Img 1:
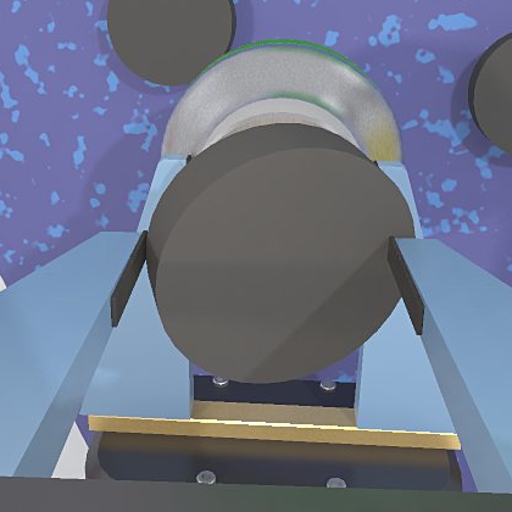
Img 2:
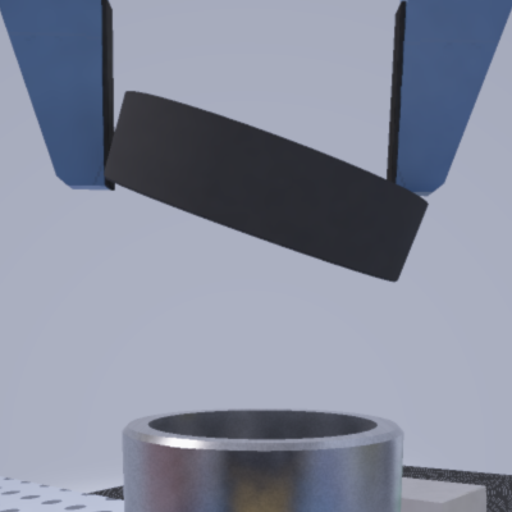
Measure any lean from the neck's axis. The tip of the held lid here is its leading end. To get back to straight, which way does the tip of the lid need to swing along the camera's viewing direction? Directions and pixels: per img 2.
Toward the camera
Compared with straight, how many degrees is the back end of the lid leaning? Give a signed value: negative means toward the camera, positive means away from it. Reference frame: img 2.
-9°
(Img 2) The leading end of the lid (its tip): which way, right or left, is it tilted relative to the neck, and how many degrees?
Left, 19°
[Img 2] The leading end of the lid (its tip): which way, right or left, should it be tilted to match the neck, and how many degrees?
Right, 19°
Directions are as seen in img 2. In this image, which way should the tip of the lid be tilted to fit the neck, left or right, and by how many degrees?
Right, 19 degrees
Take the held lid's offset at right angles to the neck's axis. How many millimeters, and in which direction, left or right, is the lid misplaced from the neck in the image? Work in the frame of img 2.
1.4 mm, left
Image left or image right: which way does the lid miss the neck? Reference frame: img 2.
Image left
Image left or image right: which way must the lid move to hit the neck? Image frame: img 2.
Image right
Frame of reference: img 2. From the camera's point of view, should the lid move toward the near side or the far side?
Toward the near side.
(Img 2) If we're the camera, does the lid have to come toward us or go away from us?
toward us
